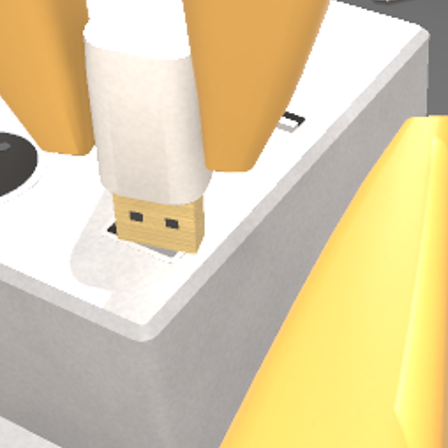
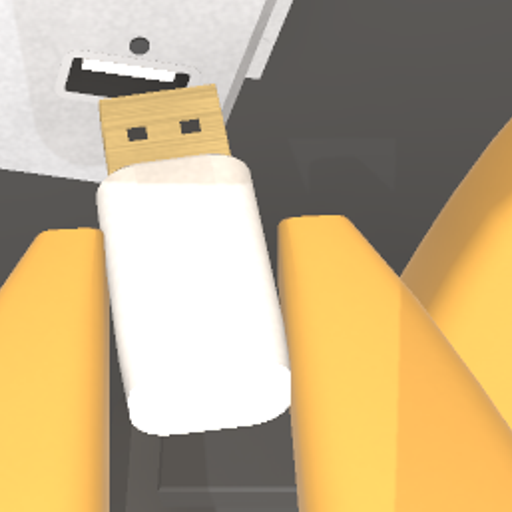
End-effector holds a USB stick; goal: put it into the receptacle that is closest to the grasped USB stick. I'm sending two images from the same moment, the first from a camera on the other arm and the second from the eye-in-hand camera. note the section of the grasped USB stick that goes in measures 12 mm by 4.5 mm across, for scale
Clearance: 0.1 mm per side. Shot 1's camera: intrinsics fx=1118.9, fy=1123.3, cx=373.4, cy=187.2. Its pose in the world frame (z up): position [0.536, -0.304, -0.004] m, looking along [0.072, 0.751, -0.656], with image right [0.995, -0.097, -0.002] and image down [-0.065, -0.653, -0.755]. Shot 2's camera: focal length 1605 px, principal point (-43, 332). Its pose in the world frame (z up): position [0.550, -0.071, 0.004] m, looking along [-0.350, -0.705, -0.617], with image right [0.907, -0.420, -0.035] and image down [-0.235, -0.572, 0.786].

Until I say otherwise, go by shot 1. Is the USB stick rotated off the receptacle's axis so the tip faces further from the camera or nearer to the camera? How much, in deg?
further, 4°
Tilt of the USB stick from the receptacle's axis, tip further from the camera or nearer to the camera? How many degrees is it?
further, 4°
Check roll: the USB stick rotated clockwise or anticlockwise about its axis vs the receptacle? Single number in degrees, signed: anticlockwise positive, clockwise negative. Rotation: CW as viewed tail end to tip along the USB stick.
17
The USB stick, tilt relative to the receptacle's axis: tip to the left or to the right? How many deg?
left, 4°
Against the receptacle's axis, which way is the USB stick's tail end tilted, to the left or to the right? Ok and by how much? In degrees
right, 4°
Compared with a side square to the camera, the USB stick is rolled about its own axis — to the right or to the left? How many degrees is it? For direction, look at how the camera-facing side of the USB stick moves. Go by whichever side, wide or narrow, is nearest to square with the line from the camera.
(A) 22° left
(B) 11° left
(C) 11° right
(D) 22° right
A
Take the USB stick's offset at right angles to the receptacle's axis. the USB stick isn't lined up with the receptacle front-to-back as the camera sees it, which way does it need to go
back, away from the camera
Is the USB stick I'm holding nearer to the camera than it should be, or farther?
It's nearer than it should be.
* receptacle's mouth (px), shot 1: (148, 234)
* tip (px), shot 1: (161, 237)
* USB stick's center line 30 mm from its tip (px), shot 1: (148, 74)
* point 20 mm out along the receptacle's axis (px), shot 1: (128, 128)
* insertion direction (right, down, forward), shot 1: [0.00, 0.75, 0.66]
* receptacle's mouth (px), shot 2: (126, 82)
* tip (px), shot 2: (157, 105)
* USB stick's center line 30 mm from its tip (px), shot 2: (199, 338)
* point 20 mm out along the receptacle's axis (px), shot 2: (133, 227)
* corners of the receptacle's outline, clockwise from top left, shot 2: (73, 56), (191, 73), (178, 107), (63, 90)
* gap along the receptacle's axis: 2 mm
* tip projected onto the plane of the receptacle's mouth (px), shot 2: (156, 93)
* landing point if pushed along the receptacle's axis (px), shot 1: (163, 246)
